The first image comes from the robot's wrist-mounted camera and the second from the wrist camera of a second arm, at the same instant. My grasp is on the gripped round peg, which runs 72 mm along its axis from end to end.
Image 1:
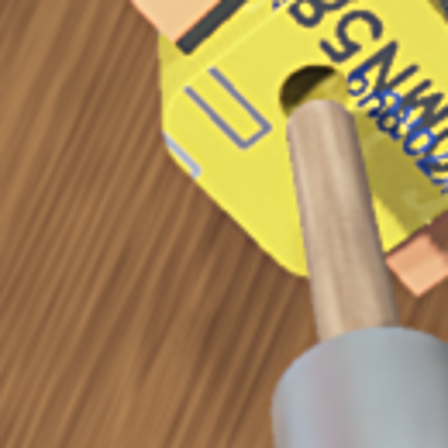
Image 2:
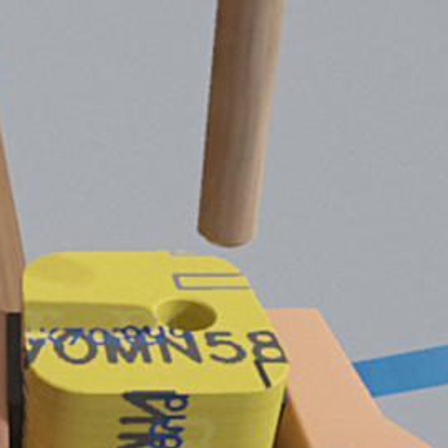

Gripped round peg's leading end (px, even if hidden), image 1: (319, 124)
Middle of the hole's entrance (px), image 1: (315, 98)
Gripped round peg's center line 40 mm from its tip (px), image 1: (369, 380)
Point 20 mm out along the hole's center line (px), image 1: (336, 193)
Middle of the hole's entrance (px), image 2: (184, 313)
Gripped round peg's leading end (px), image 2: (225, 238)
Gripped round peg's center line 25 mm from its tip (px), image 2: (246, 36)
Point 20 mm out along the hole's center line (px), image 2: (203, 176)
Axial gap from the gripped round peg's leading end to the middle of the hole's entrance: 12.2 mm
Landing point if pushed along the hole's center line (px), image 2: (212, 319)
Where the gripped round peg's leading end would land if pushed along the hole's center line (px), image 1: (307, 69)
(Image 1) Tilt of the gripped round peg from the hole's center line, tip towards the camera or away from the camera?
Towards
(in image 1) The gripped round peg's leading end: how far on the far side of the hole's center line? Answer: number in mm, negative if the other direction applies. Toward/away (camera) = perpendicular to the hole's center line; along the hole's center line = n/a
-3.7
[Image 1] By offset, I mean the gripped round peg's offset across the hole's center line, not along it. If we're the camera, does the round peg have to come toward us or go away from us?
away from us
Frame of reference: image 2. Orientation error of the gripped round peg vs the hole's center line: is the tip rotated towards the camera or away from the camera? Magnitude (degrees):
Towards, 1°
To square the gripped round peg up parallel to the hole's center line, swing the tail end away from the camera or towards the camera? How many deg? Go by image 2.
Towards, 1°
